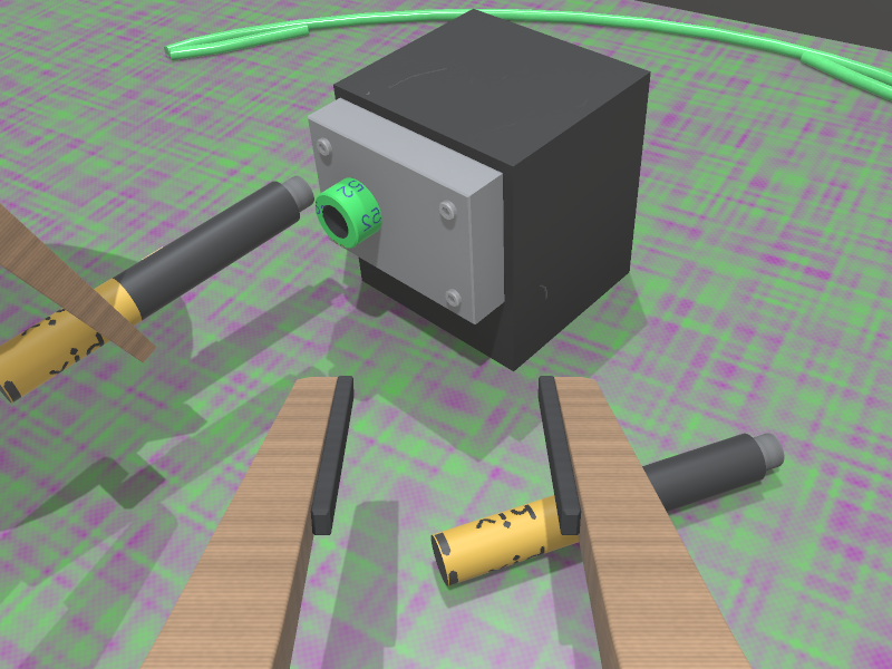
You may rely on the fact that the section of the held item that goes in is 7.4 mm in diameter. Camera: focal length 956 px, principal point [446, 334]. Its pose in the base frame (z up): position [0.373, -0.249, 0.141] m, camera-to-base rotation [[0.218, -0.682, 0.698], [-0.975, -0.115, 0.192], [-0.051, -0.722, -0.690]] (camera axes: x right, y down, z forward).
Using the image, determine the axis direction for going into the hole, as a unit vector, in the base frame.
[0.86, -0.50, 0.00]
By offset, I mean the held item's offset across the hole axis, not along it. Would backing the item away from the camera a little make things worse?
Yes
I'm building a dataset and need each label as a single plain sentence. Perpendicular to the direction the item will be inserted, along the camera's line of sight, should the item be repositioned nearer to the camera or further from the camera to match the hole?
It should be repositioned nearer to the camera.
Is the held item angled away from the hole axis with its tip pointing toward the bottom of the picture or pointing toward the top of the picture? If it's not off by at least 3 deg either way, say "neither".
neither
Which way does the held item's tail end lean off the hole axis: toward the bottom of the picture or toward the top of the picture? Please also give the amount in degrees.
0 deg
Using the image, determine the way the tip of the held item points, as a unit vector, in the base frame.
[0.84, -0.55, 0.06]
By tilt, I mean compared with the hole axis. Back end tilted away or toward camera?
away
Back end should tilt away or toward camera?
toward
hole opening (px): [335, 221]
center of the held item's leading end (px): [304, 189]
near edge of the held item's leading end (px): [309, 185]
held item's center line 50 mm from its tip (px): [111, 308]
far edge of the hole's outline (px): [327, 226]
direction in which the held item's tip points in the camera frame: [0.71, -0.55, 0.44]
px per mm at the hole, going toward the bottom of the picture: 4.5
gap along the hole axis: 0.4 mm
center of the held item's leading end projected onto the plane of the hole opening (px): [305, 188]
